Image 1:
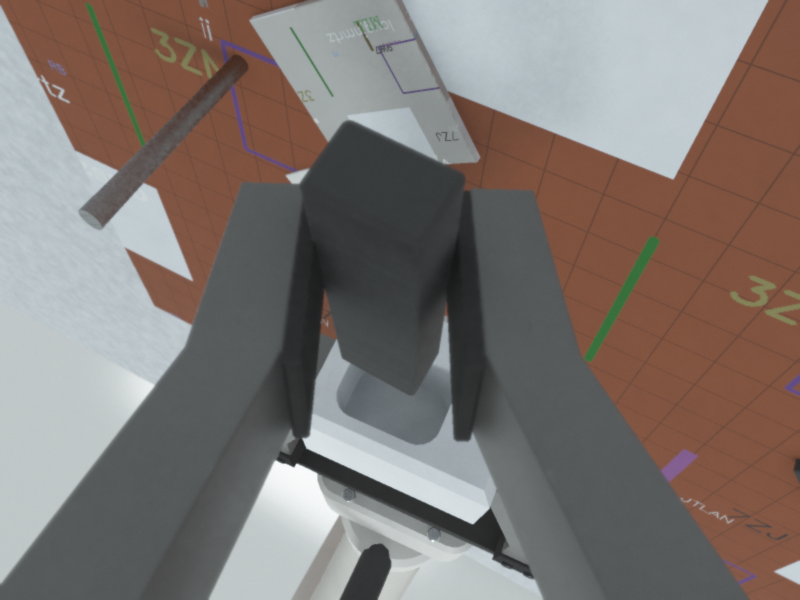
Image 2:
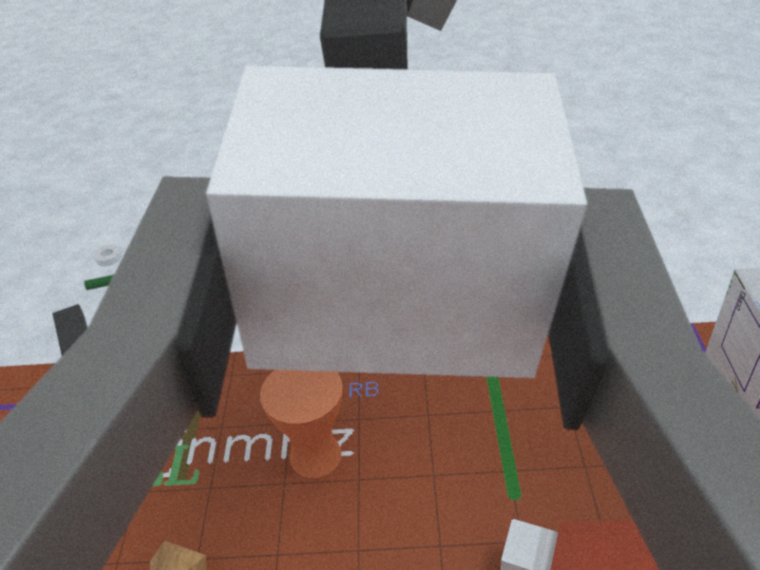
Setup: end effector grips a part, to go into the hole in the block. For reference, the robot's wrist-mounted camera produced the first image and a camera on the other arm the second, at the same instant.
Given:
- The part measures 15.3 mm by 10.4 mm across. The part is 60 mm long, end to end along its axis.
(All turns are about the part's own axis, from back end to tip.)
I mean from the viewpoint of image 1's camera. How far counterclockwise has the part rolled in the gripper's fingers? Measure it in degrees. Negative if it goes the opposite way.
-29
